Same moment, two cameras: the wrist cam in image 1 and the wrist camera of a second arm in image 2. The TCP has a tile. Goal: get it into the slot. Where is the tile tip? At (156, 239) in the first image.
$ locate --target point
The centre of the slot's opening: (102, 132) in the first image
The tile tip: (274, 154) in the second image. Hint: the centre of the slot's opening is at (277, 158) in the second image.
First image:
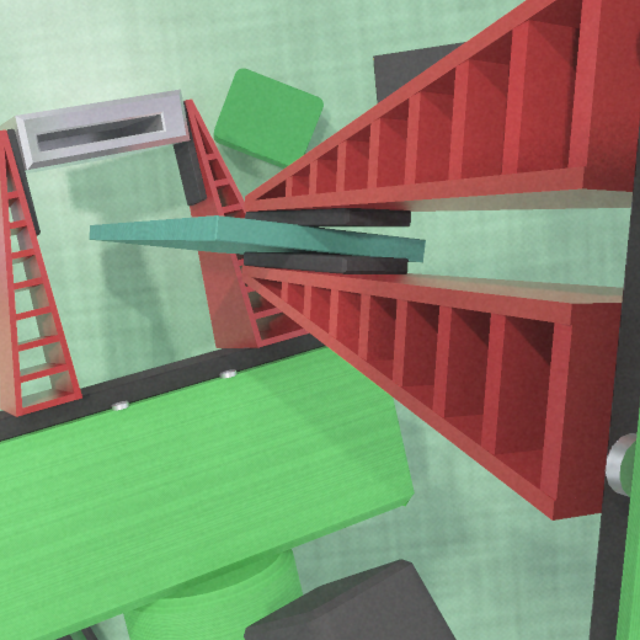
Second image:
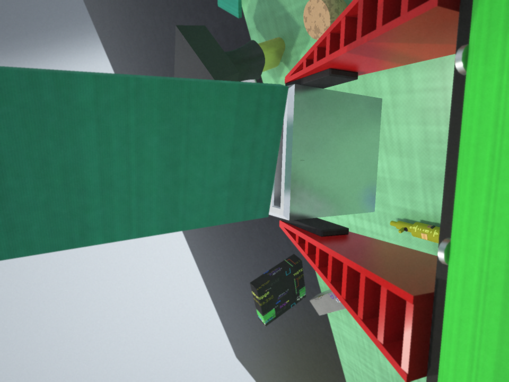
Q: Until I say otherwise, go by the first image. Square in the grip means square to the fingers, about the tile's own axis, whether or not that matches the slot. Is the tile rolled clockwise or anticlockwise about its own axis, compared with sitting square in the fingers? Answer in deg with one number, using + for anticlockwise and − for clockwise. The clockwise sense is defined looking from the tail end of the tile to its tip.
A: -4
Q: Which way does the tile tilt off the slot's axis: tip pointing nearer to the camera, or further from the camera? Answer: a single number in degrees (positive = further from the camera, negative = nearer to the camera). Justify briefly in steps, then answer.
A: Tip at (156, 239)
50 mm back along its center line: (224, 239)
If it were straight, that would be at (241, 243)
The difference has a component of 15.5 px nearer to the camera
At about 4.39 px/mm, that's 15.5 / 4.39 = 3.5 mm
Its tail end leans asin(3.5 / 50) = 4° that way, so its tip points further from the camera
So: 4
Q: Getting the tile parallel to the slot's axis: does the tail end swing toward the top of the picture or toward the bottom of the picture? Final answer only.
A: down
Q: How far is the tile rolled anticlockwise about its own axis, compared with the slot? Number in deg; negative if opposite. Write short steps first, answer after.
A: Across its tip, its midline runs from (156, 246) to (157, 232)
Matched to the slot, that would run from (158, 246) to (155, 232)
So it's rolled about 17° clockwise
So: -17
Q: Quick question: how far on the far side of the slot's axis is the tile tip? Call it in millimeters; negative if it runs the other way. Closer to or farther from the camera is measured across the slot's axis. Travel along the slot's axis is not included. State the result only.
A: 2.9
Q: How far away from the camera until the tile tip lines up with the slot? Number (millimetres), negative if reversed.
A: -2.9
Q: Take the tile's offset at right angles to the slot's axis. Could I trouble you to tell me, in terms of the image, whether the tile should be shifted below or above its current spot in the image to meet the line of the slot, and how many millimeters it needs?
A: Above, 30.5 mm
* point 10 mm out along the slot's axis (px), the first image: (113, 128)
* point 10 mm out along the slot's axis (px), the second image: (255, 157)
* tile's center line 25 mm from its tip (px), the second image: (185, 159)
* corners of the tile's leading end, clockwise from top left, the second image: (281, 84), (289, 86), (268, 216), (262, 211)
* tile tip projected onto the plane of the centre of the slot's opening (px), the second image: (336, 156)
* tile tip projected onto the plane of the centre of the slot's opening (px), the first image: (128, 238)
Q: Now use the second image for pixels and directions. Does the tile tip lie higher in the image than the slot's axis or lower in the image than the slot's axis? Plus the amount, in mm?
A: 1.1 mm higher
